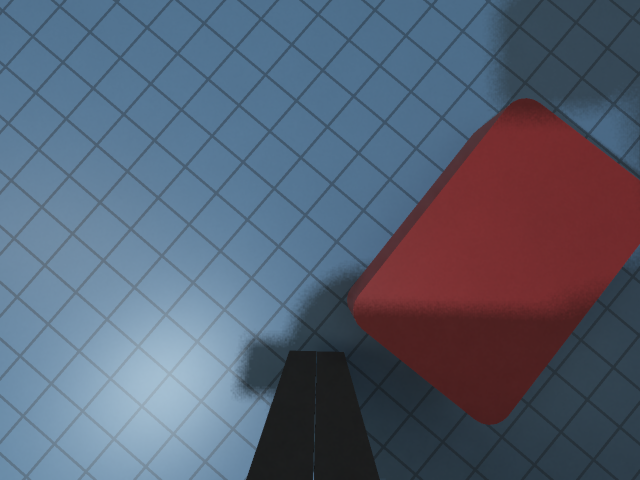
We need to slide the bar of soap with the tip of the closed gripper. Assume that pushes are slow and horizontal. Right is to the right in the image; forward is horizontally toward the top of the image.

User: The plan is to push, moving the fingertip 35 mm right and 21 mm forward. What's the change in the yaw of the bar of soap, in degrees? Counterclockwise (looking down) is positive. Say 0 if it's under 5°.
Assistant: 0

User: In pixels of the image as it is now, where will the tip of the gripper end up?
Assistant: [432, 292]
